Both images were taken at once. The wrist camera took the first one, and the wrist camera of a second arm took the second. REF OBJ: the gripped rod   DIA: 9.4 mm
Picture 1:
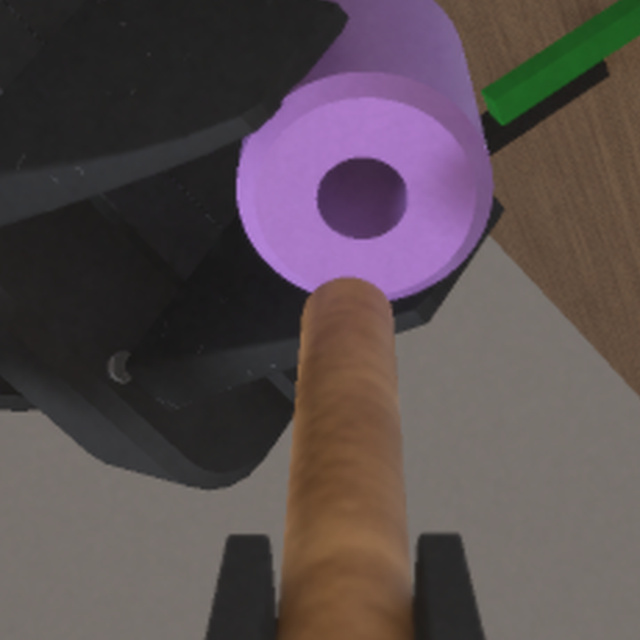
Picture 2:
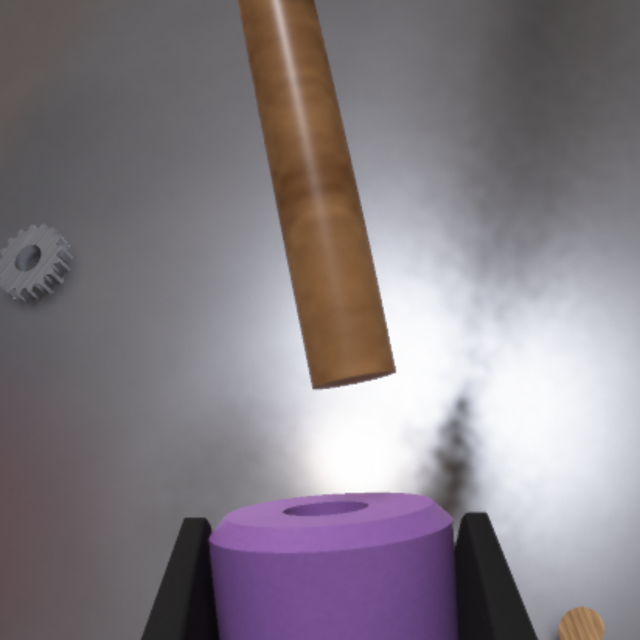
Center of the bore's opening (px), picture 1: (362, 198)
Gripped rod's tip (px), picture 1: (347, 319)
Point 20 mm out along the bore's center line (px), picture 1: (365, 288)
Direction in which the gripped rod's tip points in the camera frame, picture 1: [-0.01, -0.43, 0.90]
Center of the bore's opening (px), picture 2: (325, 508)
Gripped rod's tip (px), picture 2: (354, 380)
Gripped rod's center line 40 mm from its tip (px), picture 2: (288, 60)
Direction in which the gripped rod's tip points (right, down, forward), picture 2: [0.20, 0.98, -0.02]
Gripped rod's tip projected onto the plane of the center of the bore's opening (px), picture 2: (364, 512)
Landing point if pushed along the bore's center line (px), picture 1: (347, 252)
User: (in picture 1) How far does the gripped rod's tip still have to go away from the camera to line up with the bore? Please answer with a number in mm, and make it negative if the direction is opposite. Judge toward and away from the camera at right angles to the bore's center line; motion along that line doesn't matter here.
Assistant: -6.7
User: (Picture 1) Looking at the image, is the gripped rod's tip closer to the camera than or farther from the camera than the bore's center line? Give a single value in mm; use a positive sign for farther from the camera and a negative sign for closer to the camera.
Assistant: 6.7
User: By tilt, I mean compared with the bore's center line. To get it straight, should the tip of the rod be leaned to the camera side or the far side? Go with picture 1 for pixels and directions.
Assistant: Lean it 8° to the camera side.
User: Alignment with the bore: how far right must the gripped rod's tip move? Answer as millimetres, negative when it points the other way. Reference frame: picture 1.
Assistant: 1.8
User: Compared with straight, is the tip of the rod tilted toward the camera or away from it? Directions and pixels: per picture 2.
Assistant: The tip is tilted 5° toward the camera.
